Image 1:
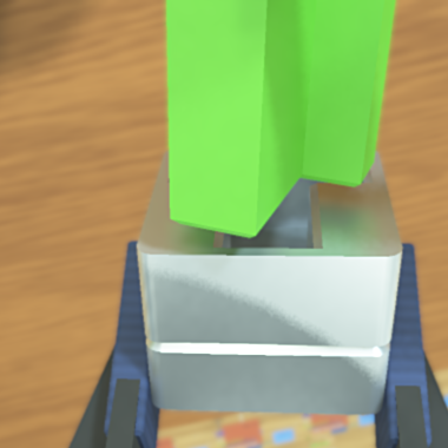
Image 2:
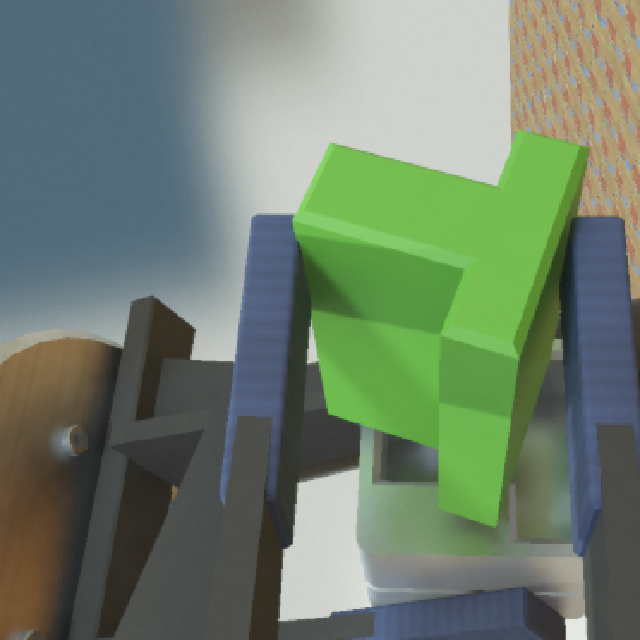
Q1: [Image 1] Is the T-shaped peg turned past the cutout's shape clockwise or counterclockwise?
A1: clockwise
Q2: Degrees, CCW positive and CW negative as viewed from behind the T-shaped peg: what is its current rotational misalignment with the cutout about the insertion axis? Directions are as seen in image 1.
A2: -18°
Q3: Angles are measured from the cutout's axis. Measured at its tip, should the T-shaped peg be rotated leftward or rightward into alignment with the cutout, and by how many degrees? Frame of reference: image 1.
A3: Rightward, 2°
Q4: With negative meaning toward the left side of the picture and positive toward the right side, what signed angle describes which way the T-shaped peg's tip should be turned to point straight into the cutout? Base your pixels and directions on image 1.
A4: +2°
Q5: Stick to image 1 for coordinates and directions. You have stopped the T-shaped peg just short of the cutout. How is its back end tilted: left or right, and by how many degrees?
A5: Right, 2°
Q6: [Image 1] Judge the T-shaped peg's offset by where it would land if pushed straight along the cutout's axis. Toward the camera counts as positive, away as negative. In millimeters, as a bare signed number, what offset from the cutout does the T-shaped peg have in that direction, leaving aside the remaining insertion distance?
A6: 5.9
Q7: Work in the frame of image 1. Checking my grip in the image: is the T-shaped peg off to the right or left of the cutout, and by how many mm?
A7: Left, 2.3 mm
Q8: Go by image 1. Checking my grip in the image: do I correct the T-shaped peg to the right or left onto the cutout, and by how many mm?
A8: Right, 2.3 mm
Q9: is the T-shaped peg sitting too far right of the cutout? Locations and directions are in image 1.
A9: no
